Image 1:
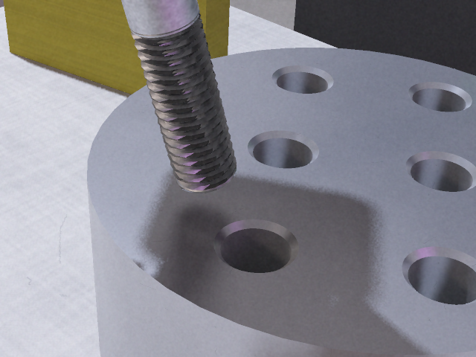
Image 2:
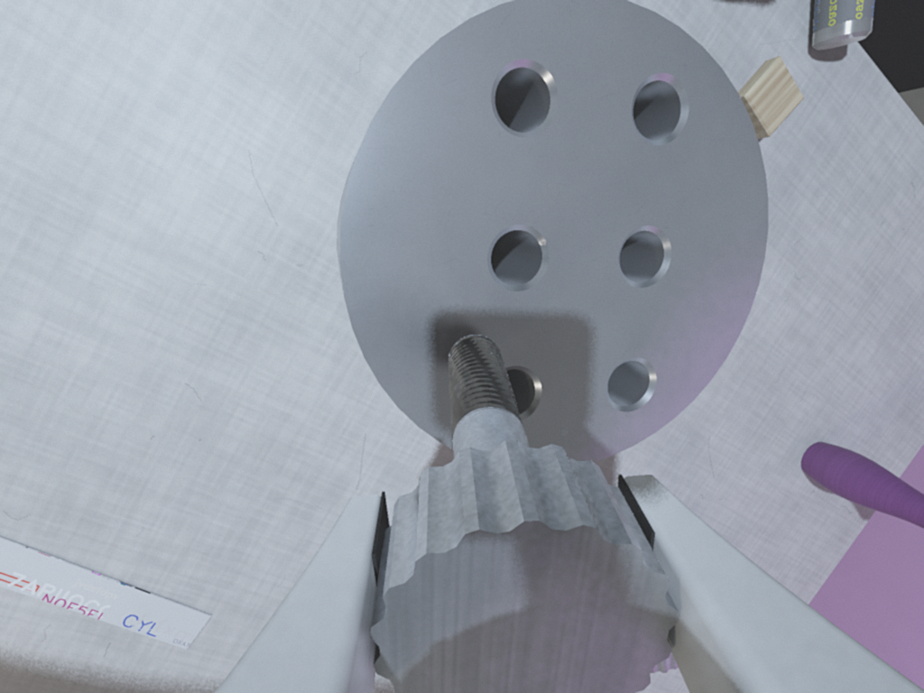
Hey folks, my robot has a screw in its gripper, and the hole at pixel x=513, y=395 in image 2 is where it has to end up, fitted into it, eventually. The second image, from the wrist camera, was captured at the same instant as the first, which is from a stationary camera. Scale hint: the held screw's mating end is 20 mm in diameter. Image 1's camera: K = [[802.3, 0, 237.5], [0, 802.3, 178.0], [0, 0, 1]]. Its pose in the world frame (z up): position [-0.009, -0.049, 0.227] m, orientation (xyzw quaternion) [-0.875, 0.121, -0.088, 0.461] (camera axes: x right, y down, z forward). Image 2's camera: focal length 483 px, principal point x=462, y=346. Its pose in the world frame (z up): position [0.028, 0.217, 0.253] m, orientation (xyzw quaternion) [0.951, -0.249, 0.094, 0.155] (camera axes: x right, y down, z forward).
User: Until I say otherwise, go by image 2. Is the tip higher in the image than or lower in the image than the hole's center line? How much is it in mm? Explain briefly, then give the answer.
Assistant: Tip at x=474, y=358, hole at x=513, y=395
Gap along the axis ≈ 9.1 mm
Pushed straight in, it lands at x=468, y=352
Its miss has a component of 47.0 px up in the image
Scale that way ≈ 2.39 px/mm
Offset = 47.0 / 2.39 = 19.7 mm
So: higher, 19.7 mm

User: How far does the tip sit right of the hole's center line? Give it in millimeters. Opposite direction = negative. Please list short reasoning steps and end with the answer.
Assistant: Tip at x=474, y=358, hole at x=513, y=395
Gap along the axis ≈ 9.1 mm
Pushed straight in, it lands at x=468, y=352
Its miss has a component of 46.2 px left
Scale that way ≈ 2.4 px/mm
Offset = 46.2 / 2.4 = 19.3 mm
So: -19.3

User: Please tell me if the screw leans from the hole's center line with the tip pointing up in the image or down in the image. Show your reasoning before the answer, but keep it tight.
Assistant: Tip at x=474, y=358
50 mm back along its center line: x=487, y=430
If it were straight, that would be at x=525, y=408
The difference has a component of 20.5 px down in the image
At about 3.38 px/mm, that's 20.5 / 3.38 = 6.1 mm
Its back end leans asin(6.1 / 50) = 7° that way, so its tip points up in the image
So: up

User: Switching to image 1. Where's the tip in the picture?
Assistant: x=206, y=174

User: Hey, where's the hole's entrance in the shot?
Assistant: x=256, y=244

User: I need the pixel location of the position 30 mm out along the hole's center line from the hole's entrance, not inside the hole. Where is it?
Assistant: x=262, y=159

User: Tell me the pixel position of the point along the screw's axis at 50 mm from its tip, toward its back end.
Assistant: x=168, y=32

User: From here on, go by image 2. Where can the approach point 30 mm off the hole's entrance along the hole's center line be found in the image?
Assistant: x=543, y=424

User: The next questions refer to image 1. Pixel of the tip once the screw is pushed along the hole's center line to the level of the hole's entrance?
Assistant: x=206, y=198
